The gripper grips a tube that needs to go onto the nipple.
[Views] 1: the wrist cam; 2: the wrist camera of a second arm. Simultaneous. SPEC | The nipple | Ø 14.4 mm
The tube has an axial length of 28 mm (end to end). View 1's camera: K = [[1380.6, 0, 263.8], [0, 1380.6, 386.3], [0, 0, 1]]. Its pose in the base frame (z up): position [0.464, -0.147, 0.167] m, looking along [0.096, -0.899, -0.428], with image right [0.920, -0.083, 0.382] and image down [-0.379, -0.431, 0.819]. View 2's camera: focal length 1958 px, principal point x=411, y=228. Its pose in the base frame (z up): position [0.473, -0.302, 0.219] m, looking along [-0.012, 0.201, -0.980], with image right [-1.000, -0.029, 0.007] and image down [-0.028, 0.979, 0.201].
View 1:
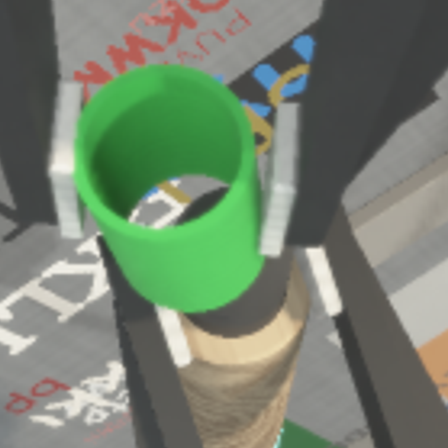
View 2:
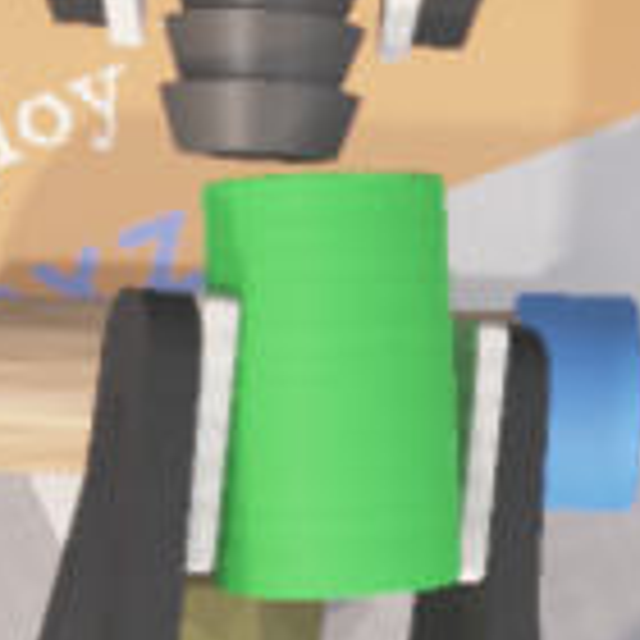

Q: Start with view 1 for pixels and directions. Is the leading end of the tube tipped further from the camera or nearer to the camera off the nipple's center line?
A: Further
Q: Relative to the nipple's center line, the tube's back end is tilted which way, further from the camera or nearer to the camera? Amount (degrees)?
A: Nearer, 2°
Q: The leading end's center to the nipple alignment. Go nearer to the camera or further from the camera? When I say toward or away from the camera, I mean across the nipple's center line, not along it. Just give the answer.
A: Further
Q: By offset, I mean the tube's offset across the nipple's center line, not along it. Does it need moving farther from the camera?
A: Yes.
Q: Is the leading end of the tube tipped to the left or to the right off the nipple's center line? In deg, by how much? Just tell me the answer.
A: Right, 5°
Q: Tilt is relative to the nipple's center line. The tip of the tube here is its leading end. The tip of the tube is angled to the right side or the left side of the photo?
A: It is angled to the right side.
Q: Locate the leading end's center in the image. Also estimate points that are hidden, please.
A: x=191, y=238
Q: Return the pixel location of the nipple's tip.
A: x=232, y=232
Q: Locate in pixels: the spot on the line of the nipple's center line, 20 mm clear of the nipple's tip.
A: x=235, y=164
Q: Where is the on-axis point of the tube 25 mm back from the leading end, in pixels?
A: x=165, y=161
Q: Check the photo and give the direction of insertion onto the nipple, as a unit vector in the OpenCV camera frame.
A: [-0.04, 0.23, 0.97]
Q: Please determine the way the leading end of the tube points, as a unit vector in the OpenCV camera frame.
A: [0.05, 0.19, 0.98]
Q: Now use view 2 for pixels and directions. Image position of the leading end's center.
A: x=323, y=180
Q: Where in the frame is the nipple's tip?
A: x=256, y=156
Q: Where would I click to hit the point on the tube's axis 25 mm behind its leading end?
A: x=337, y=540
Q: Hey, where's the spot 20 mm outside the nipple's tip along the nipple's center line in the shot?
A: x=240, y=444
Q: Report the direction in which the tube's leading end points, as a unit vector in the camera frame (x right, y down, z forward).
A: [-0.04, -1.00, 0.05]
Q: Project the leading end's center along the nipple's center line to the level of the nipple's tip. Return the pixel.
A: x=324, y=160
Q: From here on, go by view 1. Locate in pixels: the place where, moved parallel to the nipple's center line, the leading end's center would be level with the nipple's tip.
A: x=192, y=242
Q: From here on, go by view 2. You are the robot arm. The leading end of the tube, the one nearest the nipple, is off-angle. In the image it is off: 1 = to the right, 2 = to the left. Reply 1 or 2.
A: 2
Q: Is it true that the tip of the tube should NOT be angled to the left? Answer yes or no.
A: yes
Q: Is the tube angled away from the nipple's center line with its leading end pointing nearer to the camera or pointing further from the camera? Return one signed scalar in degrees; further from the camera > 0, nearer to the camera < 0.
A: 1
